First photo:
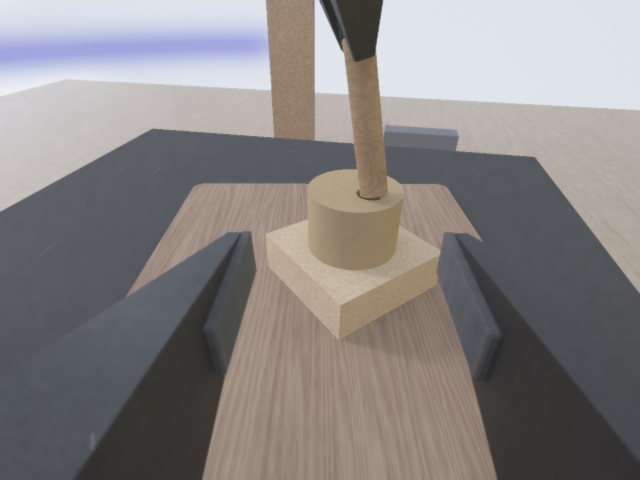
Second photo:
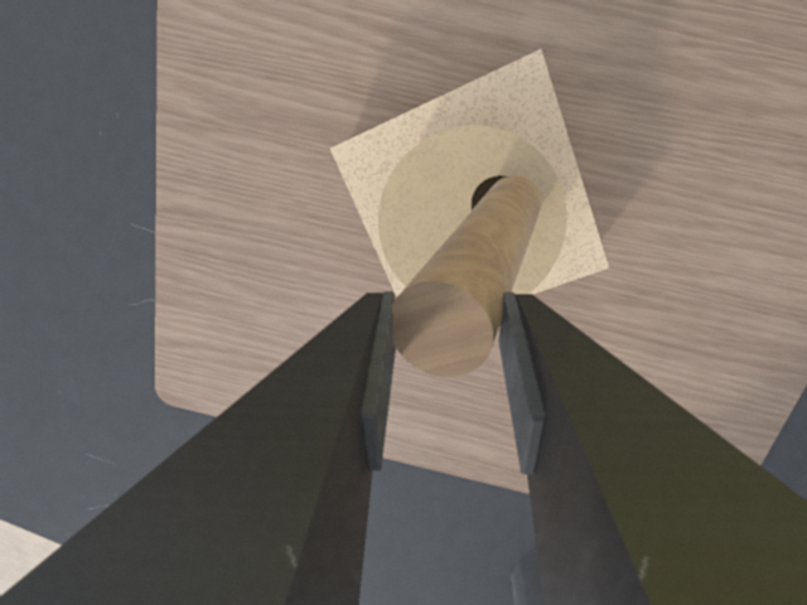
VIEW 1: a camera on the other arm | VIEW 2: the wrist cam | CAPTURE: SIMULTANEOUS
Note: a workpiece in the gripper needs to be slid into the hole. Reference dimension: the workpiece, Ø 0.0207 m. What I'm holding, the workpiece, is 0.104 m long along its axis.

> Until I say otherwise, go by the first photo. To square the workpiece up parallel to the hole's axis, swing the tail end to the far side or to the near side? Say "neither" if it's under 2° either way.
near side
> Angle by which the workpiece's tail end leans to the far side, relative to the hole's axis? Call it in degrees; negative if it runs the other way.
9
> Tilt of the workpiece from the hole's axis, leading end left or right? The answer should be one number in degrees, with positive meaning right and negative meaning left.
11
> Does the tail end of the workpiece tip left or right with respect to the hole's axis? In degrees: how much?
11° left
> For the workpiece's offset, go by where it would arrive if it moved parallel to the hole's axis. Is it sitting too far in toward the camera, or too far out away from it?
Too far in toward the camera
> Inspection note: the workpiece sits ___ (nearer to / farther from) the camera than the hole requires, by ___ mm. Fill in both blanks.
Nearer to, 5 mm
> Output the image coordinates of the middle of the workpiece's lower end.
(373, 193)
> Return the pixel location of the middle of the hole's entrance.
(370, 193)
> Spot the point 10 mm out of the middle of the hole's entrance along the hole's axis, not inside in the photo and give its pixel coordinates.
(371, 181)
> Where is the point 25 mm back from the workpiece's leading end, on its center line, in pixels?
(370, 160)
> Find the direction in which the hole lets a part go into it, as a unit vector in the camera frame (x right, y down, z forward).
[-0.01, 0.83, 0.56]
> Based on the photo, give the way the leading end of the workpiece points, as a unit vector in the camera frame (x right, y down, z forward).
[0.15, 0.91, 0.40]
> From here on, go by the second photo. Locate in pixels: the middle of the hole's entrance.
(498, 204)
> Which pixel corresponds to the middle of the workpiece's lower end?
(513, 203)
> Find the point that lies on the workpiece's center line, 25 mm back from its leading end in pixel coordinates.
(503, 221)
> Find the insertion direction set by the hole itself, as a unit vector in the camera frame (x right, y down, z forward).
[0.11, -0.32, 0.94]
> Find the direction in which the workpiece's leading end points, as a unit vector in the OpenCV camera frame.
[0.32, -0.42, 0.85]
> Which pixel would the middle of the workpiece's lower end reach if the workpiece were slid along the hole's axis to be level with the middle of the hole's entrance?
(513, 202)
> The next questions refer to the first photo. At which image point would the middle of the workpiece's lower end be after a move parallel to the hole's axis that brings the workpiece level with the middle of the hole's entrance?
(373, 197)
